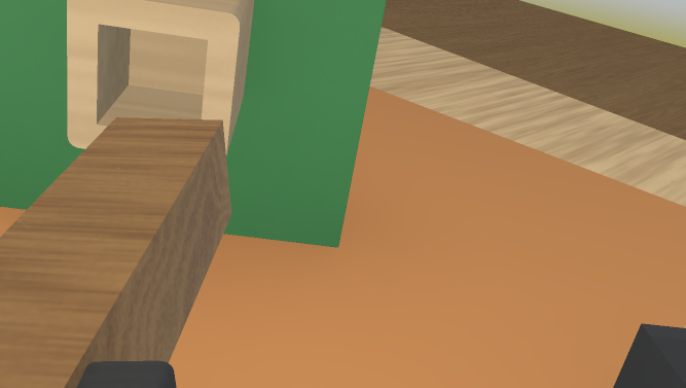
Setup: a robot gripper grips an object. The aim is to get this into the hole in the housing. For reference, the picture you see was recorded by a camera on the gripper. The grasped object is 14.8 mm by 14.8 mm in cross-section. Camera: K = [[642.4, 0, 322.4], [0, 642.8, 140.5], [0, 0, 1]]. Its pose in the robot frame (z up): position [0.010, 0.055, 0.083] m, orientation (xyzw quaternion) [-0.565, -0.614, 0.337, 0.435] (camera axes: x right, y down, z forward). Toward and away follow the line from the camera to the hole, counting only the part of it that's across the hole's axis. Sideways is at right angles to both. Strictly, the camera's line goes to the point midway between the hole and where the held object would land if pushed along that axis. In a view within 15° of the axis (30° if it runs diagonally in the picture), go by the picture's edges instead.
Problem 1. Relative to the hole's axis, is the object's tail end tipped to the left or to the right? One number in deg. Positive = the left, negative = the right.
5
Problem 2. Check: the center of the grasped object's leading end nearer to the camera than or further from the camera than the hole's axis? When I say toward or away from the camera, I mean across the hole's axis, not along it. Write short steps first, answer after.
Tip at (177, 164), hole at (150, 83)
Gap along the axis ≈ 16.4 mm
Pushed straight in, it lands at (196, 121)
Its miss has a component of 11.4 px further from the camera
Scale that way ≈ 5.66 px/mm
Offset = 11.4 / 5.66 = 2.0 mm
Answer: further
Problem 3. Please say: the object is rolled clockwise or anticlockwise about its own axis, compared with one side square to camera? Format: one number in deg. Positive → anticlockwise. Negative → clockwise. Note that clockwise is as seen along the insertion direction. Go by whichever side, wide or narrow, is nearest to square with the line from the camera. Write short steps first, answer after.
Across its tip, its midline runs from (132, 162) to (222, 165)
Square to the camera, that would run from (136, 139) to (216, 188)
So it's rolled about 35° anticlockwise
Answer: 35
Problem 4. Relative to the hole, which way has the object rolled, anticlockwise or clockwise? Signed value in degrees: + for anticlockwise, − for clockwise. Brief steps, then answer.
Across its tip, its midline runs from (132, 162) to (222, 165)
Matched to the hole, that would run from (132, 156) to (222, 172)
So it's rolled about 10° anticlockwise
Answer: 10
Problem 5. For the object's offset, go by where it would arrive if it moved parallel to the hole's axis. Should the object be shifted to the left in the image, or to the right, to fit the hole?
It should be shifted to the left.
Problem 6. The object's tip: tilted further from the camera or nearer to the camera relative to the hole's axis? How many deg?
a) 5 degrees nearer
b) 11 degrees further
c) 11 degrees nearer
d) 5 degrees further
a
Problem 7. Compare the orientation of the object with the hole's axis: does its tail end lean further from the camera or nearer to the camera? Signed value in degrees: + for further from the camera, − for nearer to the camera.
5
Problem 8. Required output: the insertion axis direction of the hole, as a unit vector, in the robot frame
[-1.00, 0.00, 0.00]
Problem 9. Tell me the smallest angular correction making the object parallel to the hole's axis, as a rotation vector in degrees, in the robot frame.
[0, -3, 6]
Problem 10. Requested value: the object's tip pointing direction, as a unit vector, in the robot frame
[-0.99, 0.11, 0.06]
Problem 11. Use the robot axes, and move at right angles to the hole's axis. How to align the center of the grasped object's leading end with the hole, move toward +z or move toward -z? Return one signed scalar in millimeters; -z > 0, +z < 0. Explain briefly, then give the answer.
Move to the right ≈ -9.2 mm, along [0.00, 0.92, -0.39]
Move further from the camera ≈ -2.0 mm, along [0.00, -0.39, -0.92]
z: -9.2 × -0.39 + -2.0 × -0.92 = 5.4 mm
Answer: -5.4
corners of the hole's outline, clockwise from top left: (98, 24), (208, 39), (199, 138), (96, 124)
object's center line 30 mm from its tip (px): (85, 305)
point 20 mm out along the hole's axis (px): (116, 131)
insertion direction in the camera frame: [-0.02, -0.40, 0.92]
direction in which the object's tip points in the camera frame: [0.10, -0.43, 0.90]
